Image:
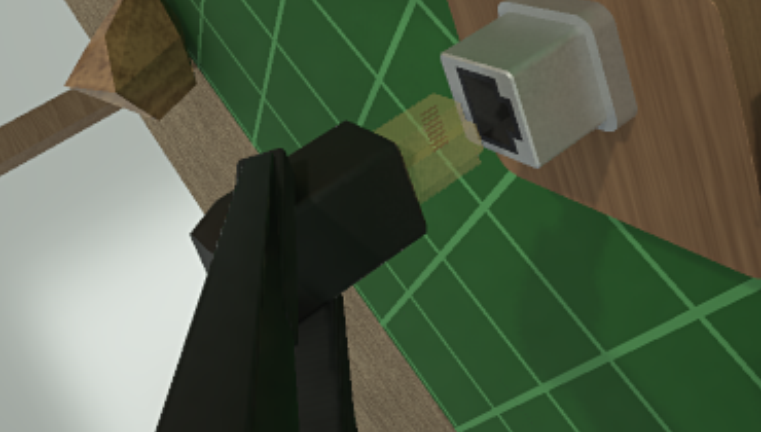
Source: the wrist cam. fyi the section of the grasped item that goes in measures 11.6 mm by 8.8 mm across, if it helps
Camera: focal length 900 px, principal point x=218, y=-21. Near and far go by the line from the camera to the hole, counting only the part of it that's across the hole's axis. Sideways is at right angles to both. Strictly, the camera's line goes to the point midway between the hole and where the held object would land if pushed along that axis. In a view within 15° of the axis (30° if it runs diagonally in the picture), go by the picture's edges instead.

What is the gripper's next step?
It's lined up and straight, so guide it straight in.
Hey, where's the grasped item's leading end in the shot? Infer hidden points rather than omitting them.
x=457, y=127
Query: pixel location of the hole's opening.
x=486, y=109
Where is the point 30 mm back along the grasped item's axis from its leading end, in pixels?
x=311, y=223
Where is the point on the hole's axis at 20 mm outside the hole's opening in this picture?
x=394, y=170
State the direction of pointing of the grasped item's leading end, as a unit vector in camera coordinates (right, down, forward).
[0.83, -0.44, 0.33]
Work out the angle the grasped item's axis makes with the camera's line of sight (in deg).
62°
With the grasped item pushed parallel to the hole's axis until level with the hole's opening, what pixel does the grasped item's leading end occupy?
x=486, y=108
